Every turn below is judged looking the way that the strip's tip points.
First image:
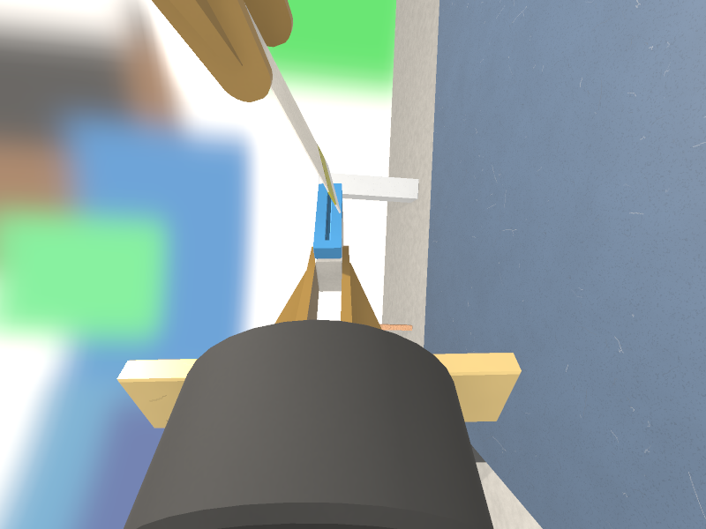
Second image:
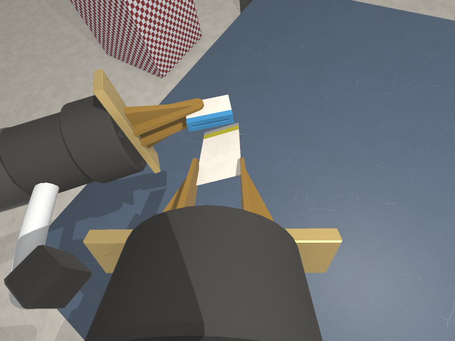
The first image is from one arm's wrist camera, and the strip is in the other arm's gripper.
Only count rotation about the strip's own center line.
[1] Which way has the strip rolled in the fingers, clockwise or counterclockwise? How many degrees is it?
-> 17 deg counterclockwise

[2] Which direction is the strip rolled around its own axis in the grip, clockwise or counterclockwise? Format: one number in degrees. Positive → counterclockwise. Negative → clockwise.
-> 17
